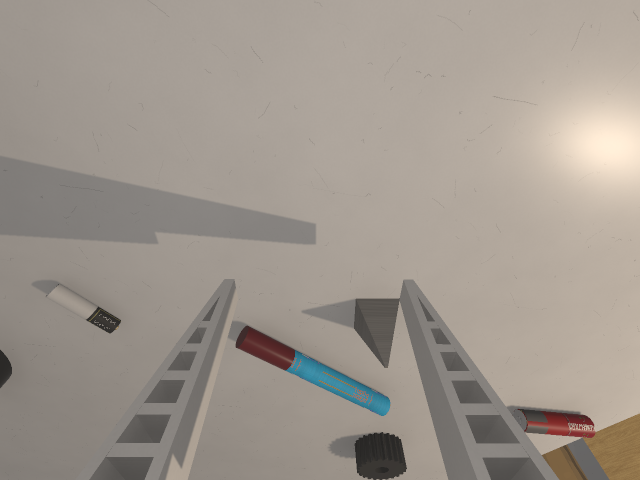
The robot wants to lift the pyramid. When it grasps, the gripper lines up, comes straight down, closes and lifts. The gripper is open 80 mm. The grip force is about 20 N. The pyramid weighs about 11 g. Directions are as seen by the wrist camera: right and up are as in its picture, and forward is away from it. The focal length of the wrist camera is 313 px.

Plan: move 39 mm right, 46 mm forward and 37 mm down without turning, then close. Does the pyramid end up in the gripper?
Yes.

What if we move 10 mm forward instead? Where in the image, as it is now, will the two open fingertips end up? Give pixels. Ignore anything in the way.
(241, 286) and (396, 286)
